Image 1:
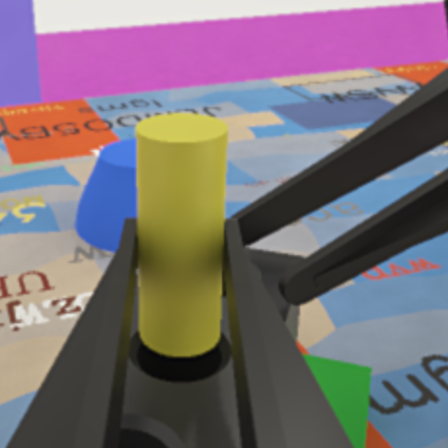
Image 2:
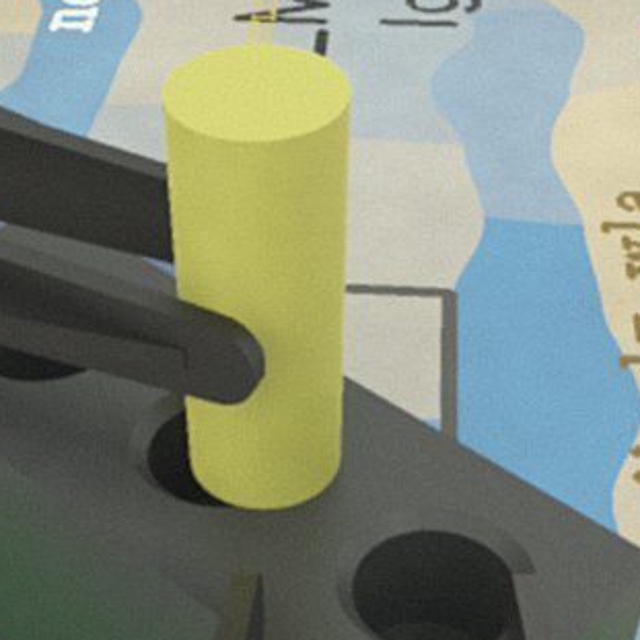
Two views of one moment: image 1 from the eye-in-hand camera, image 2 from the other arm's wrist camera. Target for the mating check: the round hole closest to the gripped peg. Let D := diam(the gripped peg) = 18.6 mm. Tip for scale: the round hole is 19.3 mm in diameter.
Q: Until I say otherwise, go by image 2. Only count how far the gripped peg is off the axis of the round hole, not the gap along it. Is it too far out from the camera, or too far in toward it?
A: Too far in toward the camera, 3.0 mm.
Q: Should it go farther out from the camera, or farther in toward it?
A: Farther out from the camera, 3.0 mm.
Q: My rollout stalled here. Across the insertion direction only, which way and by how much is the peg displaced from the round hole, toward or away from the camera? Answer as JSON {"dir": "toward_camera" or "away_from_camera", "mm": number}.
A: {"dir": "toward_camera", "mm": 3.0}
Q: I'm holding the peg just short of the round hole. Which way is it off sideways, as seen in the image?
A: Right.
